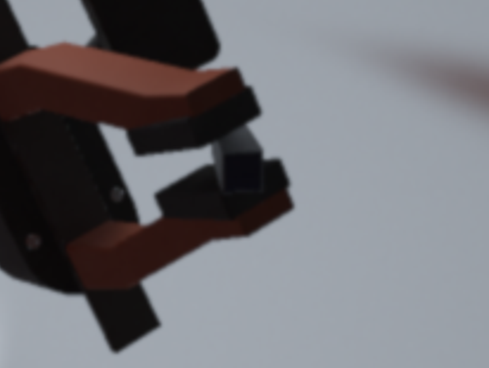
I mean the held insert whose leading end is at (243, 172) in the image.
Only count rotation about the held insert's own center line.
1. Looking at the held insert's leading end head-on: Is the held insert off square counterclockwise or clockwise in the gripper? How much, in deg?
clockwise, 21 deg
